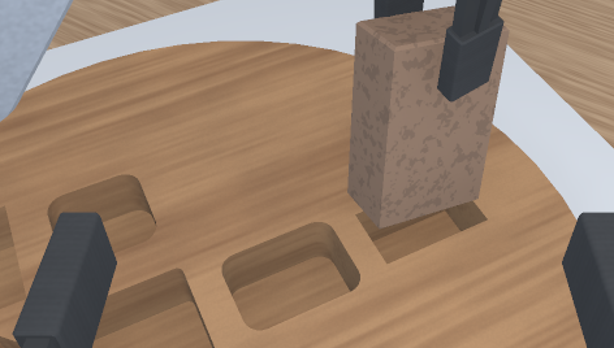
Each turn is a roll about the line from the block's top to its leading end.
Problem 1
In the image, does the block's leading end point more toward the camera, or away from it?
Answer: Away
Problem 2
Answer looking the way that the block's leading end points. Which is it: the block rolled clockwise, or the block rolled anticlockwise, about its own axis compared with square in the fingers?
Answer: Clockwise
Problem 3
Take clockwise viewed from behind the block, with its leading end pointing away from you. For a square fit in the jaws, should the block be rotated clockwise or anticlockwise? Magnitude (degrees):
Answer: Anticlockwise, 9 degrees
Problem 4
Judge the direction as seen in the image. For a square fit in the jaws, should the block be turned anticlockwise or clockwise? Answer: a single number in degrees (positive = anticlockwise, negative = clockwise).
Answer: 9
